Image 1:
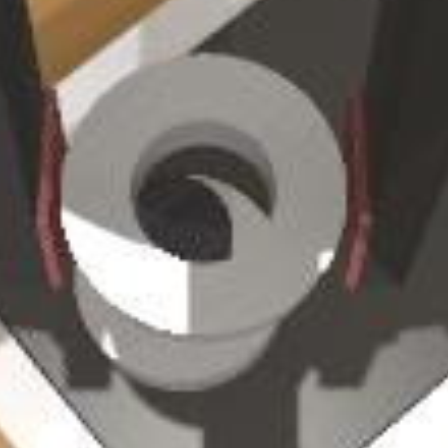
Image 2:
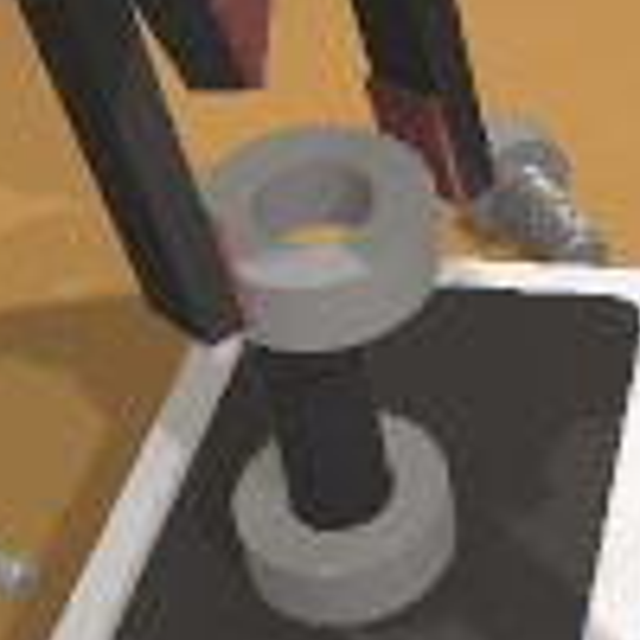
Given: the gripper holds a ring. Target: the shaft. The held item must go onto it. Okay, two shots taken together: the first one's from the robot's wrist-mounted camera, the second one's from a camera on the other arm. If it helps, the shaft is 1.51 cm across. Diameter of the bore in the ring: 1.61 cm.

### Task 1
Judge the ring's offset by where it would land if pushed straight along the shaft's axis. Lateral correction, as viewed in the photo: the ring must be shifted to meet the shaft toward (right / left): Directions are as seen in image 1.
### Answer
Left
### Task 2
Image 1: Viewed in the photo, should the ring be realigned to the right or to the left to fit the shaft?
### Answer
Left
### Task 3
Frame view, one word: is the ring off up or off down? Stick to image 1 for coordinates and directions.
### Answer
down
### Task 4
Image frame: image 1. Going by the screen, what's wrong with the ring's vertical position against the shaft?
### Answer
It's low
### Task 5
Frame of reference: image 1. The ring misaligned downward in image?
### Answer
Yes
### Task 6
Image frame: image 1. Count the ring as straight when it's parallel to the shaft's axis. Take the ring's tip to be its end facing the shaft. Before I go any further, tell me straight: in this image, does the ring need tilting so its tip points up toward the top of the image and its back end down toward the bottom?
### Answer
No
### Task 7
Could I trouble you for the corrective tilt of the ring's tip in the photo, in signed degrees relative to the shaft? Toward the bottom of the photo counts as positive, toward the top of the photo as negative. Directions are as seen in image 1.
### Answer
+4.1°
